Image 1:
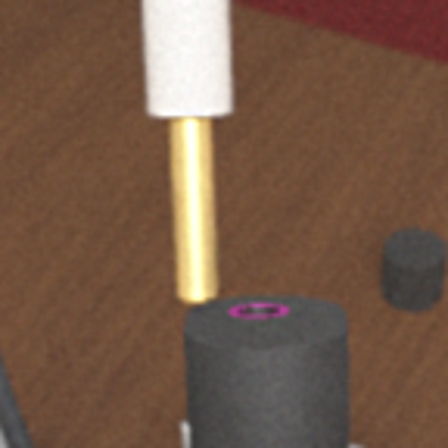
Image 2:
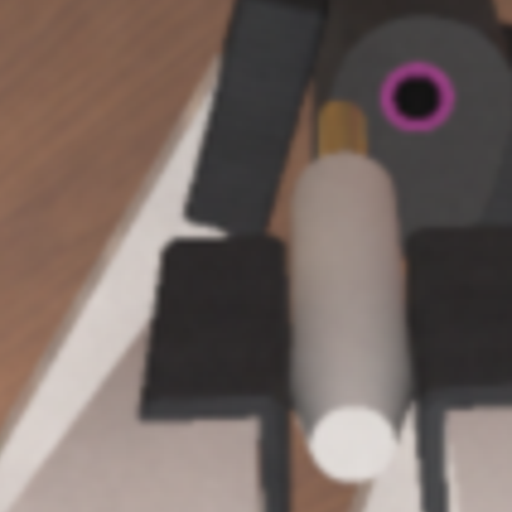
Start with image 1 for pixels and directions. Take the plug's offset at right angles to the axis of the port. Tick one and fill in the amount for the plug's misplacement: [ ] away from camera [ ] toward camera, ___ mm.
Toward camera, 2.8 mm
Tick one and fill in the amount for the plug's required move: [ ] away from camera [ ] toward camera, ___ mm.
Away from camera, 2.8 mm
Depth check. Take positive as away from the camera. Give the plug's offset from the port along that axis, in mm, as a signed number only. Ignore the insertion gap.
-2.8
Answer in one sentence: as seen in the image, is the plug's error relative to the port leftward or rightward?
Its error is leftward.
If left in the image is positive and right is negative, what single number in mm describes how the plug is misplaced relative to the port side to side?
+6.0 mm
